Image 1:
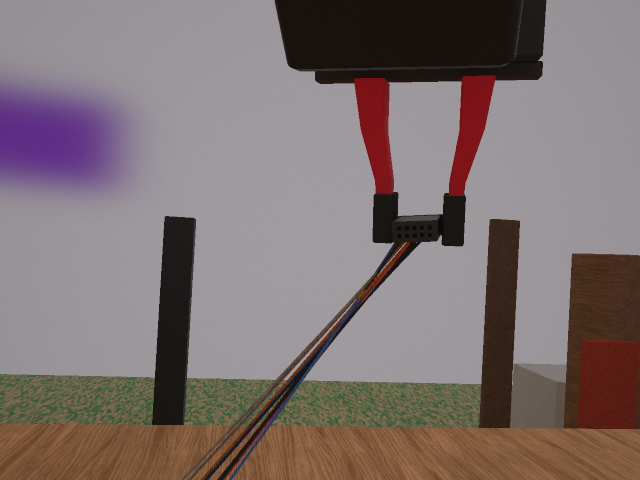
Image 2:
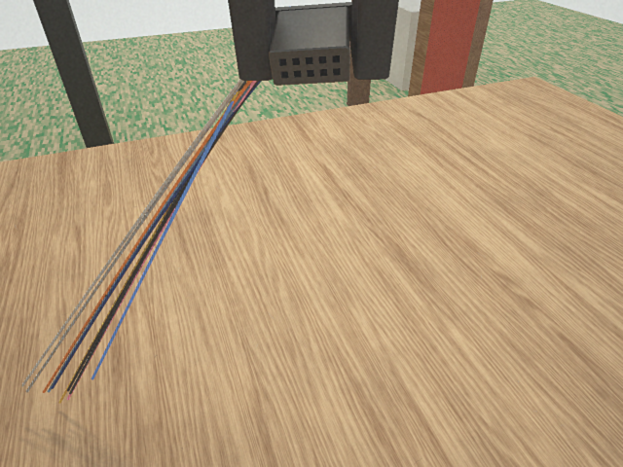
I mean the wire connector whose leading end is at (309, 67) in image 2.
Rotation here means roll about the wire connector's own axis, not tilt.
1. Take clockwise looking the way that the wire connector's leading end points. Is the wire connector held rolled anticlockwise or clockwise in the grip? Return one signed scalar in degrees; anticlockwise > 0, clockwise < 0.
-5
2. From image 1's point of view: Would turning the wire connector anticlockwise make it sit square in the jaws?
No
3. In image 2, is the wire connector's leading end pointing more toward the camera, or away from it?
Toward
